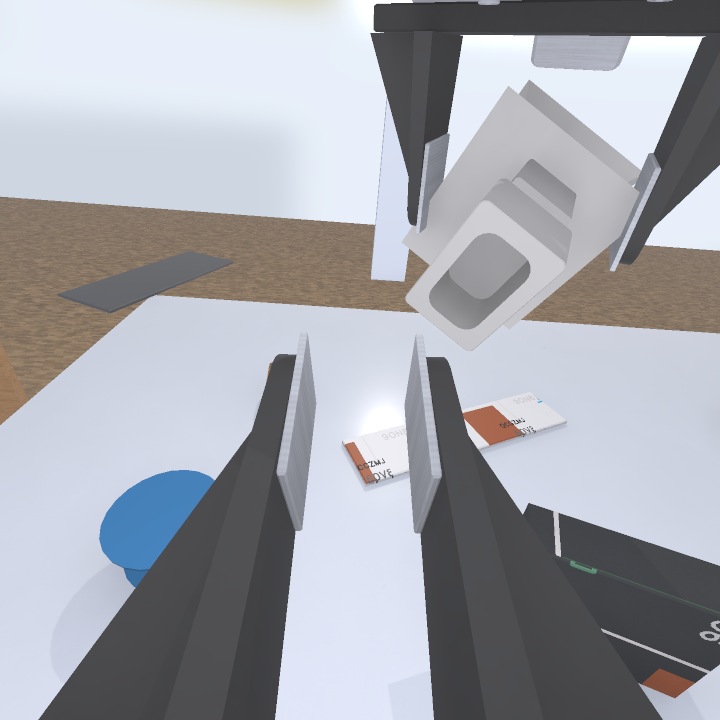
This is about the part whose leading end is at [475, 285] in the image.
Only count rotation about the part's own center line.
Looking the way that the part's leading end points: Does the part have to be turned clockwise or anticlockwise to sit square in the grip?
clockwise
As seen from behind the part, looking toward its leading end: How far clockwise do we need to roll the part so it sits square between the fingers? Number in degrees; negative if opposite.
28.7
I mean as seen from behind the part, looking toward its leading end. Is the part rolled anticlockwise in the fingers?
yes
